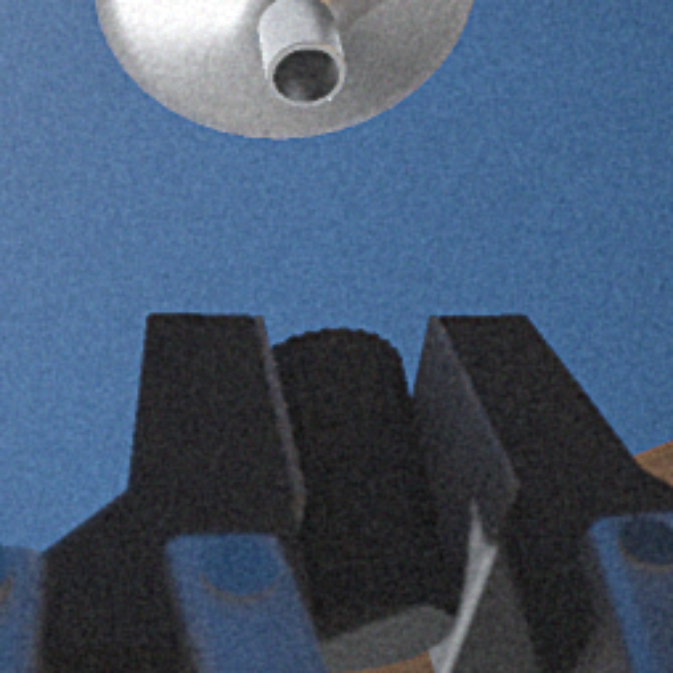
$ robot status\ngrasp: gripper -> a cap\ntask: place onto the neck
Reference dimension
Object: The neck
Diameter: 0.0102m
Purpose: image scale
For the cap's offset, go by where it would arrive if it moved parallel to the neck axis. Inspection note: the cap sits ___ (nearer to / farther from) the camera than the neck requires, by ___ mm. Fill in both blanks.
Farther from, 1.8 mm
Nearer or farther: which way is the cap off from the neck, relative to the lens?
Farther
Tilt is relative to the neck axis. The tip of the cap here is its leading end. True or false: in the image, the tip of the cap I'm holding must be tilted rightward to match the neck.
True
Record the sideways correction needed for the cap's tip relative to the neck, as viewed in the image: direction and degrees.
Right, 2°
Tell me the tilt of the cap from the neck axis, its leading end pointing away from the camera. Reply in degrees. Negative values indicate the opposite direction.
0
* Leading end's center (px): [324, 377]
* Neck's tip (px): [306, 75]
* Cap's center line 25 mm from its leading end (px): [360, 622]
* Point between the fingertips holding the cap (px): [329, 419]
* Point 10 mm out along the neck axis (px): [316, 126]
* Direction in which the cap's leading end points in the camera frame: [-0.01, -0.72, 0.69]
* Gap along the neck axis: 44.3 mm
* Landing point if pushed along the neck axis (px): [283, 91]
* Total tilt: 2 degrees
